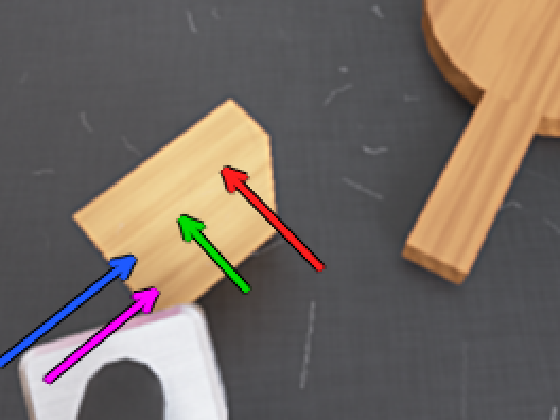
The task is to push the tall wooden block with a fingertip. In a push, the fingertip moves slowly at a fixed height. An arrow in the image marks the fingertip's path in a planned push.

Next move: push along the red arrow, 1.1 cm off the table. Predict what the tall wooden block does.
It slides, and turns counterclockwise by about 35° (seen from above).
